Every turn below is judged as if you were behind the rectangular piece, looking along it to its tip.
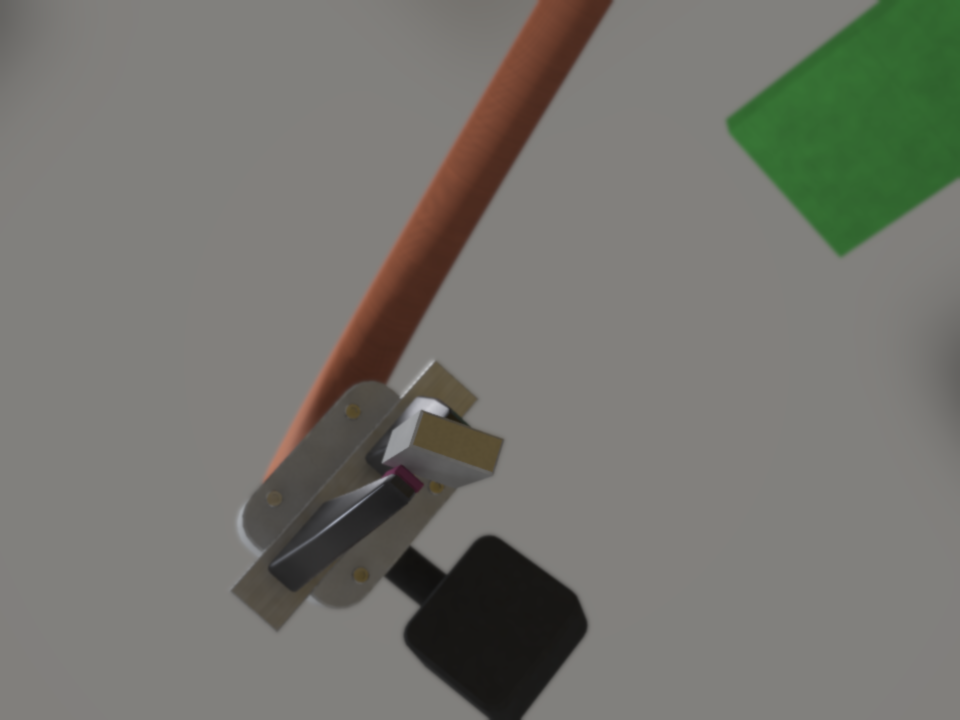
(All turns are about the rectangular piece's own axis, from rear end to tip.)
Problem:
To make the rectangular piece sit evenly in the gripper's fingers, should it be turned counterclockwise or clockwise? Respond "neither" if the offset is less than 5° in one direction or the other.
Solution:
Counterclockwise

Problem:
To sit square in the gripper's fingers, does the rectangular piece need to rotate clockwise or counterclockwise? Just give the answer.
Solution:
Counterclockwise

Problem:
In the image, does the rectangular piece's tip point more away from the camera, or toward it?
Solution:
Toward
